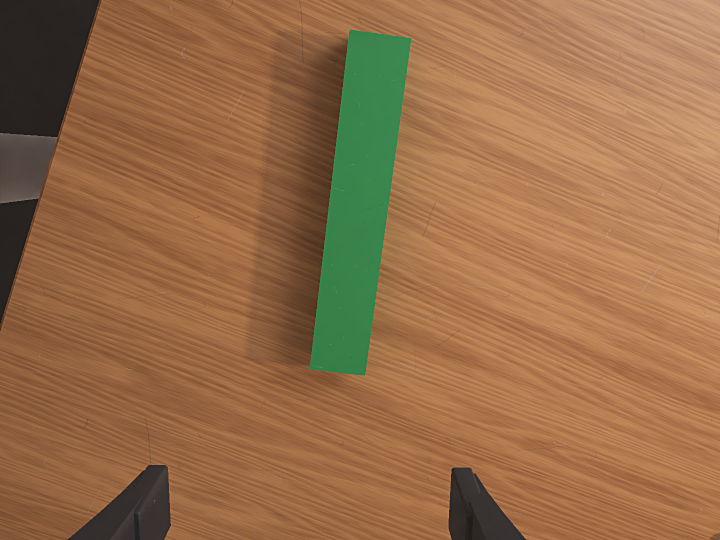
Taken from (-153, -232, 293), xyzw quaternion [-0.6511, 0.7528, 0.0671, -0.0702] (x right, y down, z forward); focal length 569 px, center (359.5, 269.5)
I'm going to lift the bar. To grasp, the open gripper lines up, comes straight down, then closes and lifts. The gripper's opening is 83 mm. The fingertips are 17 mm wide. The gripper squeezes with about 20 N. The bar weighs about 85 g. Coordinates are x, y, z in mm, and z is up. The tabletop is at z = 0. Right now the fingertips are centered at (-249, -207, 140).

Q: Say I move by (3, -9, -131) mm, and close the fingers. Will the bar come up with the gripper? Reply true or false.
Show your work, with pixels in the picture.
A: Open fingertips: (263, 342) and (422, 344)
Their height above the table: 9 mm
Way in: clear.
The fingers overlap it by 12 mm from their tips.
Width at the pads: 29 mm
Once gripped, the pads press on it about 5° from head-on.
Weight: about 85 g
Center of mass: (357, 210), 70 mm horizontally from the middle of where it's gripped
The pads can hold that.
Answer: true

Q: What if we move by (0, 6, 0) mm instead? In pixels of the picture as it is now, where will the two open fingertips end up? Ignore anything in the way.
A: (148, 499) and (428, 500)

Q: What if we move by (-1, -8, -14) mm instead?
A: (208, 469) and (467, 471)
